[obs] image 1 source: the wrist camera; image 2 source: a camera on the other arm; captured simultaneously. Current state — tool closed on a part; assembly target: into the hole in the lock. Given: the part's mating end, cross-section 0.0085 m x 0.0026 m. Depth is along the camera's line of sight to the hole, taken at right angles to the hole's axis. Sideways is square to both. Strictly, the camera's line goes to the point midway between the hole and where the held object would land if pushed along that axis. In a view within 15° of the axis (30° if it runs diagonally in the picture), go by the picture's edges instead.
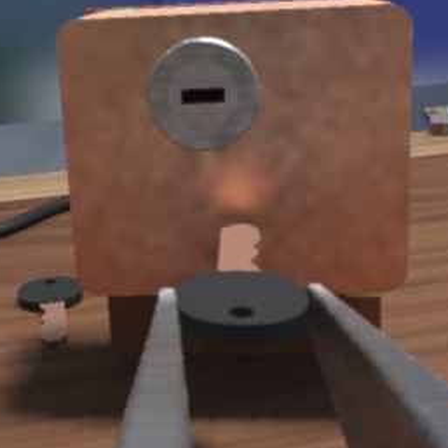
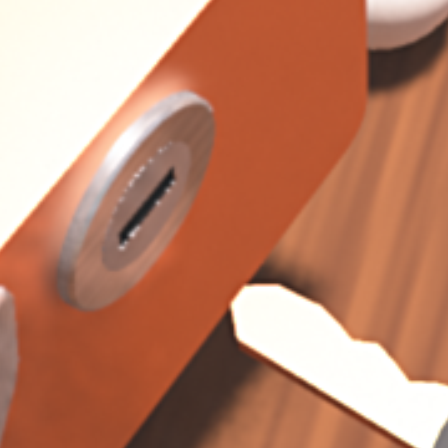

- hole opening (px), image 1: (202, 95)
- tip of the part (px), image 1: (241, 230)
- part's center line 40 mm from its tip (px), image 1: (241, 311)
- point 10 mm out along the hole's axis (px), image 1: (200, 103)
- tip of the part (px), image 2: (239, 301)
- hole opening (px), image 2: (147, 206)
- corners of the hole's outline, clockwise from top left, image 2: (173, 164), (175, 180), (120, 248), (117, 233)
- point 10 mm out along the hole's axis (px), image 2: (229, 255)
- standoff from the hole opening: 4.4 mm
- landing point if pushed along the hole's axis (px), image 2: (206, 281)
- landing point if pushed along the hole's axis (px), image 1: (241, 223)
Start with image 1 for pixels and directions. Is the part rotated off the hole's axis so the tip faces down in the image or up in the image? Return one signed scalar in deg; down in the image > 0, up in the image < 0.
0.0
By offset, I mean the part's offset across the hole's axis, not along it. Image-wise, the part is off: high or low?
Low
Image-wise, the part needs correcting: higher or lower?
Higher
